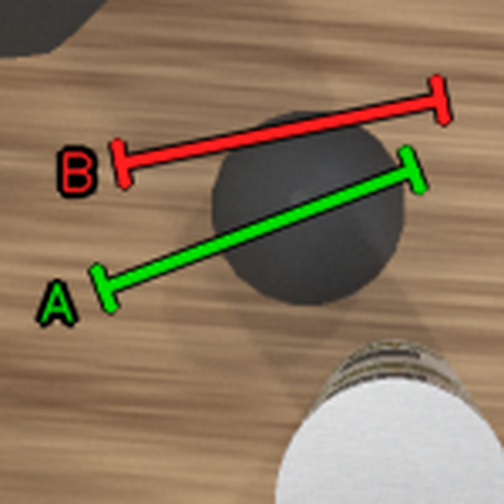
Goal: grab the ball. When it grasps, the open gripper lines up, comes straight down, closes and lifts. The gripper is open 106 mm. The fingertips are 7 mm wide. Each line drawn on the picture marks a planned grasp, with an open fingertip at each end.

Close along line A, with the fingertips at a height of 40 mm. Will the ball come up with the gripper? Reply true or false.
true
